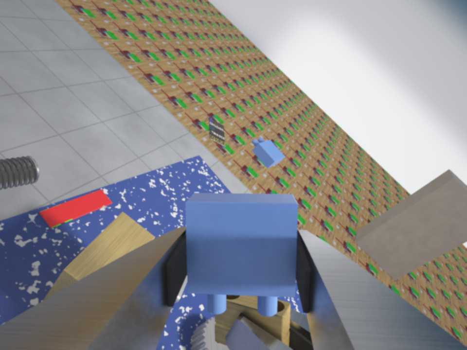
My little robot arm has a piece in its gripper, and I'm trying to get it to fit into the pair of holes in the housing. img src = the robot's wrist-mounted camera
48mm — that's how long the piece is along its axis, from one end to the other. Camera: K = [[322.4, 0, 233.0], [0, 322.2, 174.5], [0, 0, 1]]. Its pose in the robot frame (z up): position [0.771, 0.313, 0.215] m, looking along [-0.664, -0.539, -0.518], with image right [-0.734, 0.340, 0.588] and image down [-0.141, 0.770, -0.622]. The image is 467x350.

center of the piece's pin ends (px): [241, 310]
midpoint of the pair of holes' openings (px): [251, 299]
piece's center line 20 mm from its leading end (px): [241, 265]
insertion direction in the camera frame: [0.00, 0.98, 0.19]
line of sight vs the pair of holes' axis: 58°
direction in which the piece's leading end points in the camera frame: [0.00, 0.99, 0.15]
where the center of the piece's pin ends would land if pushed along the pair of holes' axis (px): [241, 313]

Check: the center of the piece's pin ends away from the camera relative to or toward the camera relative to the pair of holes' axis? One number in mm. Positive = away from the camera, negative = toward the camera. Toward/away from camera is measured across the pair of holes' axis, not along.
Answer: -10.2

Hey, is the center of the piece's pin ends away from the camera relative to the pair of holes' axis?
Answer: no

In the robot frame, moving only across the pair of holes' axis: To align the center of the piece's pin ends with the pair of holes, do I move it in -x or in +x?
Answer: -x

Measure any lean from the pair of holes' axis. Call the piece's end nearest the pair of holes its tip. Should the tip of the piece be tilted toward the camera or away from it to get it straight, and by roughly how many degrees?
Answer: Away from the camera, 2°

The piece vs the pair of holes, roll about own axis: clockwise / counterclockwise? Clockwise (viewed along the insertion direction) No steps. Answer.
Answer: counterclockwise

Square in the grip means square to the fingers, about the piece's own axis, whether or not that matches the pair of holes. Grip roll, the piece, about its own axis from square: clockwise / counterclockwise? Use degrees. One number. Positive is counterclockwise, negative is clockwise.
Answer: 0

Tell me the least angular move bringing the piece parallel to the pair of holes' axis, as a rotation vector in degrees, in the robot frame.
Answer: [-2, 1, 1]

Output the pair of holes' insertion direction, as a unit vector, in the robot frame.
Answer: [-0.27, 0.65, -0.71]

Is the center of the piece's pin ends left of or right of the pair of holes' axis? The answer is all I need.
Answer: left
